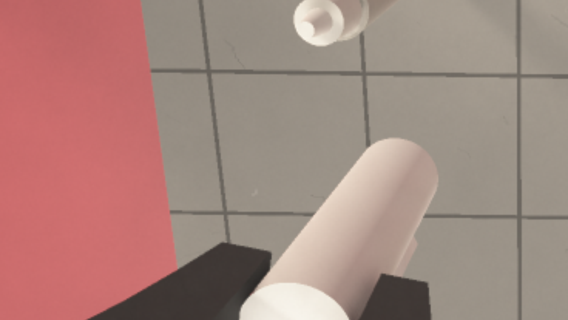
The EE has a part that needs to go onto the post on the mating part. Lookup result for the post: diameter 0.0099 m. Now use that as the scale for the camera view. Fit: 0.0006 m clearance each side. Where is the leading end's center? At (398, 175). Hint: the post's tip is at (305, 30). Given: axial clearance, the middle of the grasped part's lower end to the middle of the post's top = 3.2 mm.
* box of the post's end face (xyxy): [297, 21, 314, 38]
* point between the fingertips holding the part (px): (323, 285)
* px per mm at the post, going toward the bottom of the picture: 5.7
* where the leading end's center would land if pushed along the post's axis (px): (402, 168)

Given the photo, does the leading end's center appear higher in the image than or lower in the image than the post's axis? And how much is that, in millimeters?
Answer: 25.4 mm lower

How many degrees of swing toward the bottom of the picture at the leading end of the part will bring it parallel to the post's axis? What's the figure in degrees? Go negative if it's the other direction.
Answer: 1.4

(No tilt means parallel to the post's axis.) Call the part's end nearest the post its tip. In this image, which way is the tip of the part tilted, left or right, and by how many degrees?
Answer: Right, 3.3 degrees
